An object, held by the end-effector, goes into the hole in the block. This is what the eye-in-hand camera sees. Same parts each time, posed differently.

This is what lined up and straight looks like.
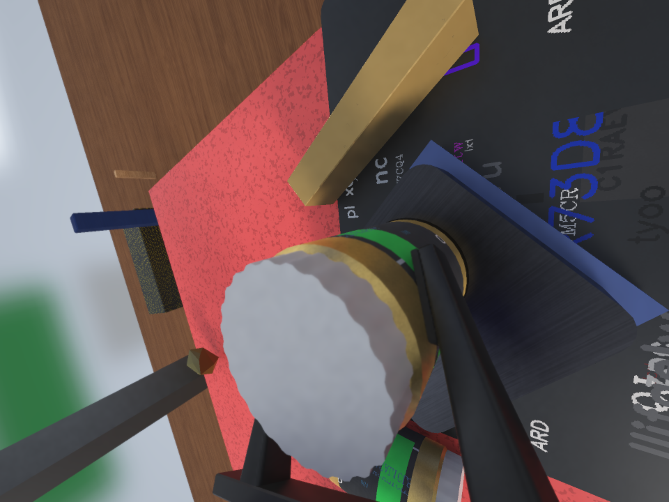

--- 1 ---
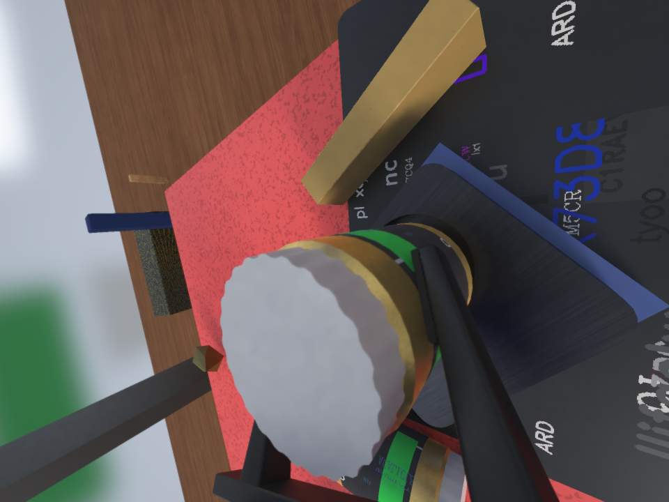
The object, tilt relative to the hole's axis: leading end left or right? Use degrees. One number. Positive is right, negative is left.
1.4

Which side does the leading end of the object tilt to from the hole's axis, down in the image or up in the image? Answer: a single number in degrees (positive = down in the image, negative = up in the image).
-0.9

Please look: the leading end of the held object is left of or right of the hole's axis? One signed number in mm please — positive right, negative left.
1.7
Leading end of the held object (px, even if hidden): (410, 277)
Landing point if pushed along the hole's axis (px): (417, 273)
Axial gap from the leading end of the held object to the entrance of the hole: 10.9 mm

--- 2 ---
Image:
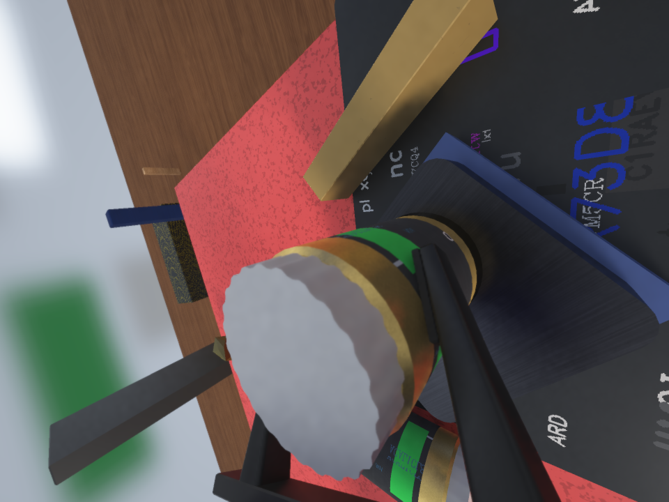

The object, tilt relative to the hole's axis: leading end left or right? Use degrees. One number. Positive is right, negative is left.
0.0

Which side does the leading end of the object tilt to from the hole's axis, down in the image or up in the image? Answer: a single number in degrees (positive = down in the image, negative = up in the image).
0.0

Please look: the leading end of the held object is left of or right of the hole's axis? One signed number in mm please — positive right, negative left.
-0.2
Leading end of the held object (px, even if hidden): (414, 271)
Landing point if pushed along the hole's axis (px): (419, 266)
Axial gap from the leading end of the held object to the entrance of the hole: 8.6 mm

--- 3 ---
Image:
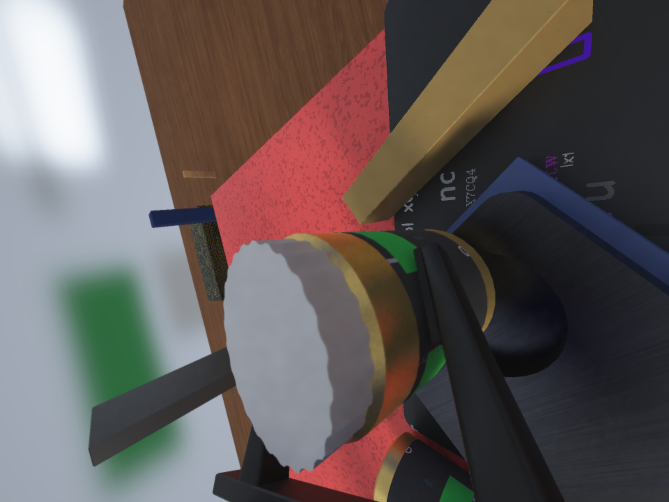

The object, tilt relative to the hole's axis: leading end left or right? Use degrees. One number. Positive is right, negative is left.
3.7

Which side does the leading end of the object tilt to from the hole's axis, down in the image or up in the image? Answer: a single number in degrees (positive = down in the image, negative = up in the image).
5.8

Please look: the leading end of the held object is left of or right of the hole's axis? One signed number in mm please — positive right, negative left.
-23.3
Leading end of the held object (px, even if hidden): (429, 288)
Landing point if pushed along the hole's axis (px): (435, 284)
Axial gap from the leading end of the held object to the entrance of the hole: 7.5 mm

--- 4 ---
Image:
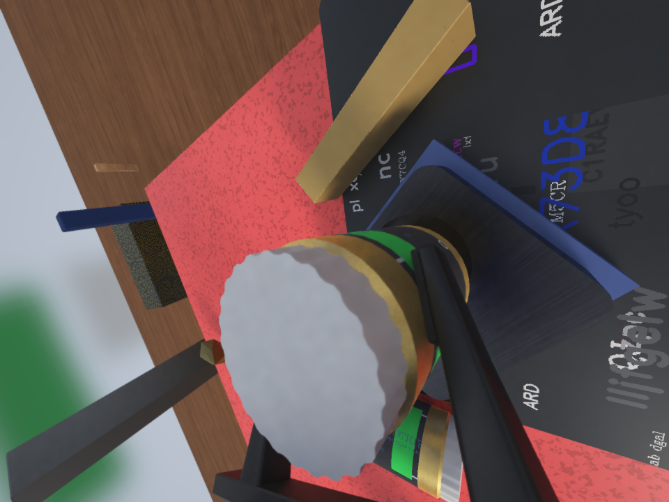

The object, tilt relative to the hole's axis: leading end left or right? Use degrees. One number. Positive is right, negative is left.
4.6

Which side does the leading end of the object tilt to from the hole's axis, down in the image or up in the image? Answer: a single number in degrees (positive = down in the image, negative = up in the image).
7.1

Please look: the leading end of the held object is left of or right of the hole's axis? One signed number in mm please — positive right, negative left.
1.9
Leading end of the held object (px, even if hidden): (408, 280)
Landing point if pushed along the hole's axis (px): (418, 267)
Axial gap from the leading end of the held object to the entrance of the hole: 21.9 mm

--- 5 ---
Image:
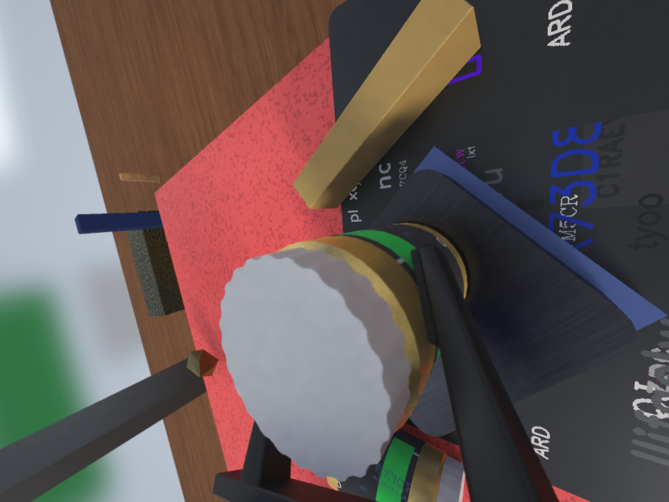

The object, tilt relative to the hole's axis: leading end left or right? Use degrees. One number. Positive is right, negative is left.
0.2

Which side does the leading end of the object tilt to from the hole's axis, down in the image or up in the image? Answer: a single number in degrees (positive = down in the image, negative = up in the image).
0.1

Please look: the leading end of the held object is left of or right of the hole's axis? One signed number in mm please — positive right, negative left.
0.1
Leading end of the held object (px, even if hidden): (406, 277)
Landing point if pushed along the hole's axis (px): (409, 275)
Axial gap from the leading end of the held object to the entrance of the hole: 4.9 mm

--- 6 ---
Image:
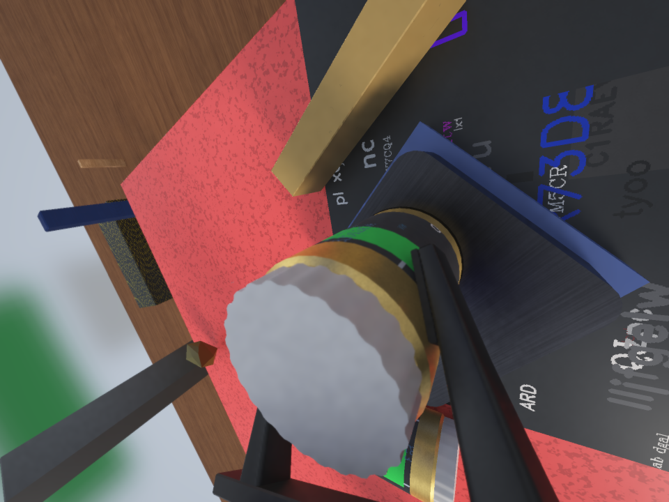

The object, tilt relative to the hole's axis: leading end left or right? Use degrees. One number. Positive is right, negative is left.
0.3

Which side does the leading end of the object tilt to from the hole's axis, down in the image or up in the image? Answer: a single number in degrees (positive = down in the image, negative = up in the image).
-0.2

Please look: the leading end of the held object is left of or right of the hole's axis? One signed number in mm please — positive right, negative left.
0.0
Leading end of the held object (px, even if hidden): (401, 261)
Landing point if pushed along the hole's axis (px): (402, 261)
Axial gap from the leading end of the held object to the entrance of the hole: 0.7 mm
